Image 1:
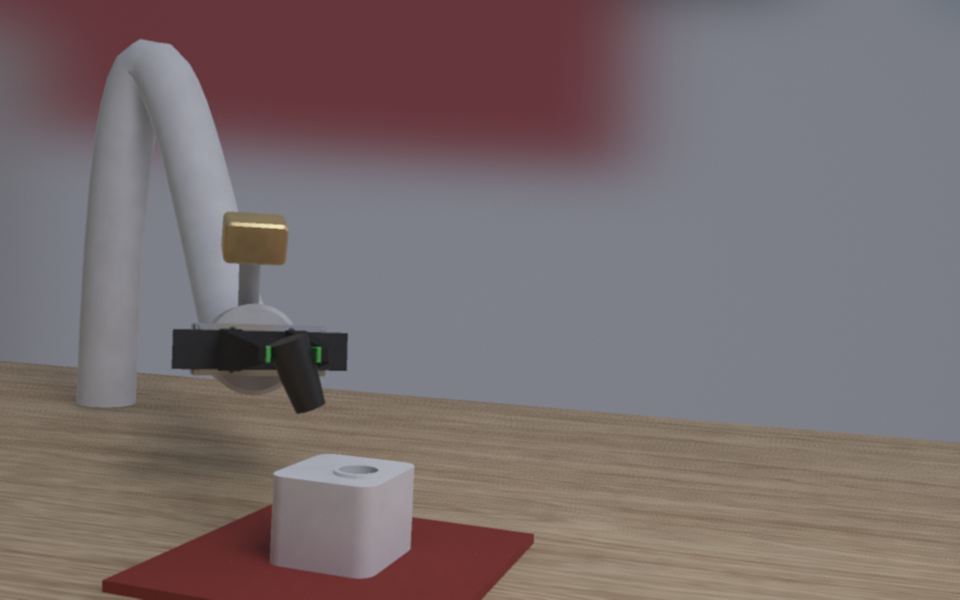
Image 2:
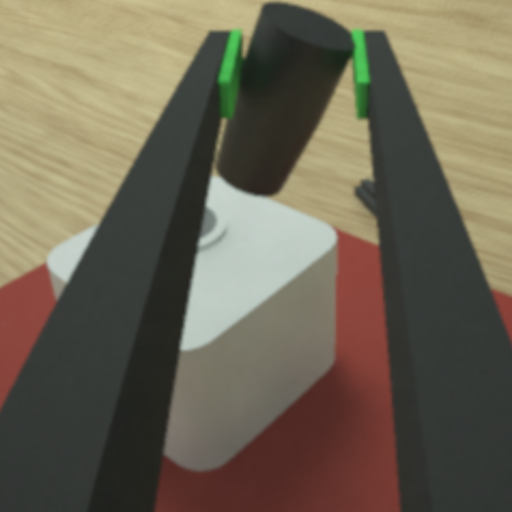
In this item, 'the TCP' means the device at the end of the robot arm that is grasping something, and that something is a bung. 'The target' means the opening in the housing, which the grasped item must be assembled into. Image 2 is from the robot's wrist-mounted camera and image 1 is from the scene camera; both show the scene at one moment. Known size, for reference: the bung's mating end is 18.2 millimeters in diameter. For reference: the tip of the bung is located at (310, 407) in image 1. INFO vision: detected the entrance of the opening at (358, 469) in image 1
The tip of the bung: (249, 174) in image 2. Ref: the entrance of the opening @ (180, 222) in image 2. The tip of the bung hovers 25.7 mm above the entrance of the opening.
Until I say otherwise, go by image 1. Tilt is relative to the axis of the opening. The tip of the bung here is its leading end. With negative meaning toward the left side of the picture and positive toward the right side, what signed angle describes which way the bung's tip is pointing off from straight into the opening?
+21°
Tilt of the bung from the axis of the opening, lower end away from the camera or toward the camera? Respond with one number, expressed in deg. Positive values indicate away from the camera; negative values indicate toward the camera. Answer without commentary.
4
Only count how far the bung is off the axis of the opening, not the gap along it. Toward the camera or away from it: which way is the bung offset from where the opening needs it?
Away
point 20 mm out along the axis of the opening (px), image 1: (360, 426)
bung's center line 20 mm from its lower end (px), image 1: (297, 368)
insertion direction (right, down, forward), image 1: [-0.05, 1.00, 0.04]
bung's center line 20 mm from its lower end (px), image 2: (282, 91)
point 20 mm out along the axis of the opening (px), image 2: (172, 151)
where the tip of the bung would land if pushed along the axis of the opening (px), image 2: (254, 274)
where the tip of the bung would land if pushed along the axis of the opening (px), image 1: (308, 461)
